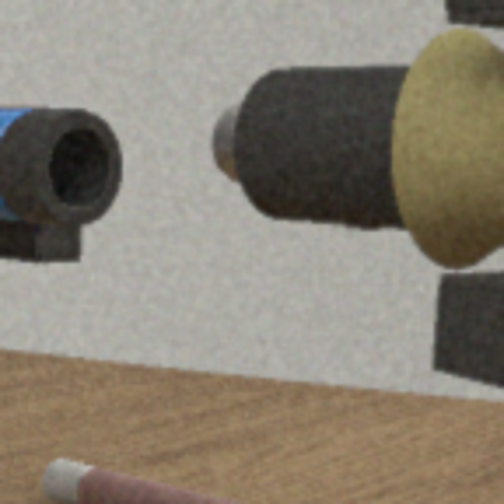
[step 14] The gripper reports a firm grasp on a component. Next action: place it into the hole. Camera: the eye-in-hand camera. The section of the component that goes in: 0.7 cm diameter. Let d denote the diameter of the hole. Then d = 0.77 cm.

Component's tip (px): [236, 142]
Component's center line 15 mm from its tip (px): [366, 146]
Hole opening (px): [80, 168]

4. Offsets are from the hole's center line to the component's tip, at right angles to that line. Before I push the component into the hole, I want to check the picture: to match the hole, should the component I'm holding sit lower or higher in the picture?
lower

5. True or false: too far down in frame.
False
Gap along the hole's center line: 21 mm
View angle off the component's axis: 46 degrees
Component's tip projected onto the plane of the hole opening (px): [82, 138]
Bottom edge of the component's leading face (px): [235, 179]

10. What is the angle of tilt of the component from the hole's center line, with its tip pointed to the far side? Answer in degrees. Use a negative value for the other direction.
0
